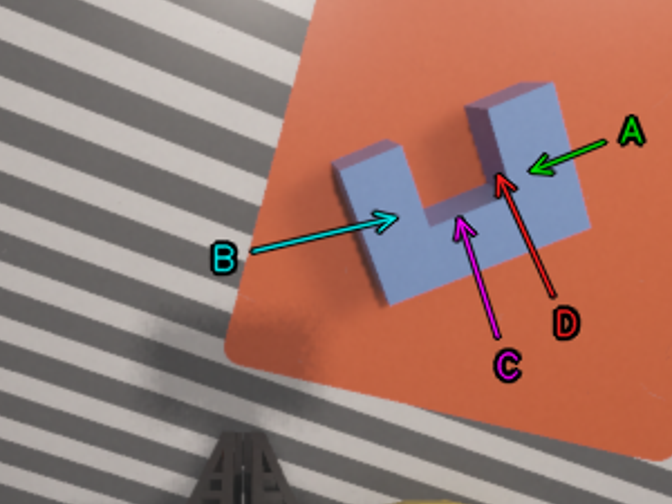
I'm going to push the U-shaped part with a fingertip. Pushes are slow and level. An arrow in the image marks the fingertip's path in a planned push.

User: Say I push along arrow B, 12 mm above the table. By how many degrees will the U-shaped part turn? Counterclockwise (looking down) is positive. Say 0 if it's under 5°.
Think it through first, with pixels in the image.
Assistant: The push goes from (253, 251) to (394, 218).
In the image, it goes mostly right.
The center of mass is at (458, 202).
The push's line passes through the center of mass.
Pushing right, through the center of mass, slides it with almost no turn.
Answer: 0
